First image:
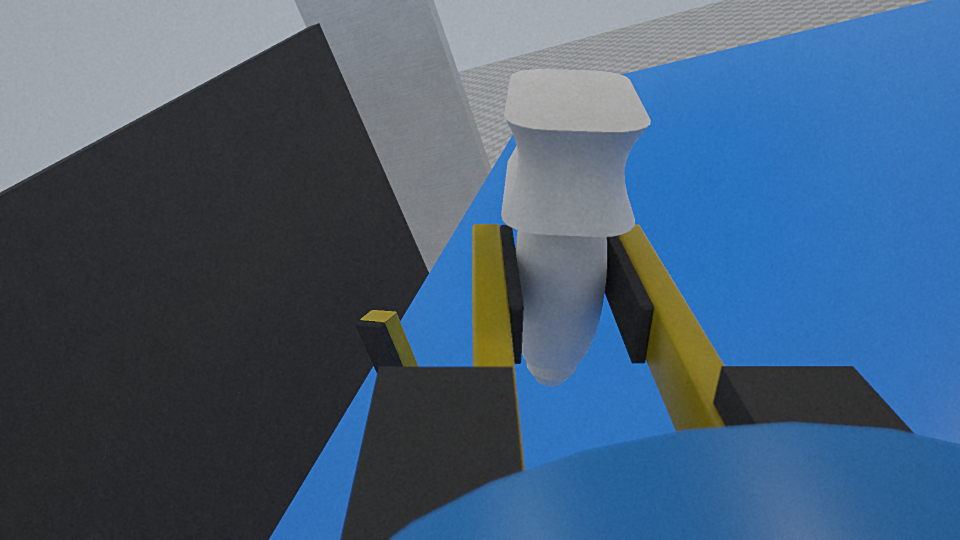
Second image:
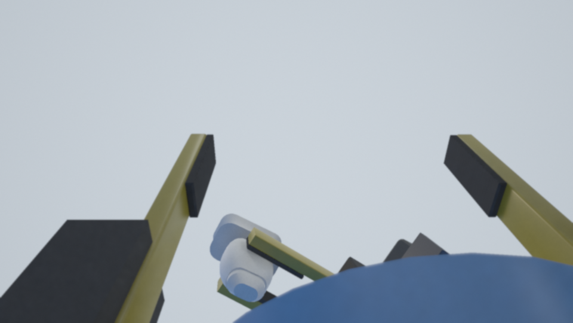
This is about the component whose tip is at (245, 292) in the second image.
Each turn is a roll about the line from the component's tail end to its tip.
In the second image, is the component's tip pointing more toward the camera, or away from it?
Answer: Toward
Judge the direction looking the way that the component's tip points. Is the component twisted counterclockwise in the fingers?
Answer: No
